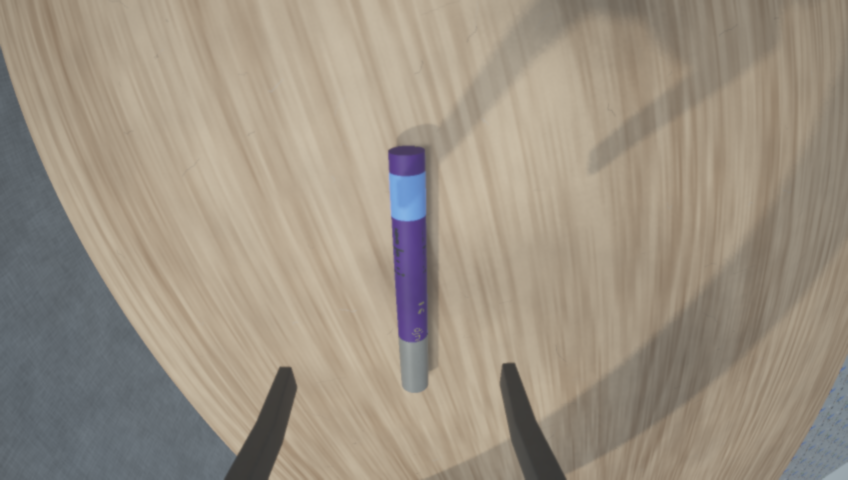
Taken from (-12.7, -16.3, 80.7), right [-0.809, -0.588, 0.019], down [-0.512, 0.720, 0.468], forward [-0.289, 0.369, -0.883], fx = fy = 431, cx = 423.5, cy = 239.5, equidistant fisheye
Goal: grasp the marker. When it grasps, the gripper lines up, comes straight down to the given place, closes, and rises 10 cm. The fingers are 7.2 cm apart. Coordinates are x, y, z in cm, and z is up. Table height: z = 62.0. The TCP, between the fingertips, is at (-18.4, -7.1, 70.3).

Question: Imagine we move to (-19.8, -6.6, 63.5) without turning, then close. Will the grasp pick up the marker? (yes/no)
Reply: no

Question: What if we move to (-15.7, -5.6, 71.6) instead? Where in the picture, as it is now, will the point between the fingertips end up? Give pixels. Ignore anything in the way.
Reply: (299, 397)

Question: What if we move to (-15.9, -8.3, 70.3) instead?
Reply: (348, 323)

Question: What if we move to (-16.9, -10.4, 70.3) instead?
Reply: (417, 294)

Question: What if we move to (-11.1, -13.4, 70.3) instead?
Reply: (291, 95)

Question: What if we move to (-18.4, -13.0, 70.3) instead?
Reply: (513, 256)

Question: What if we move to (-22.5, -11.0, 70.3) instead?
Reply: (558, 357)

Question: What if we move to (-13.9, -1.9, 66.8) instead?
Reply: (251, 342)

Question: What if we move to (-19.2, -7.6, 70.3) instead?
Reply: (423, 378)
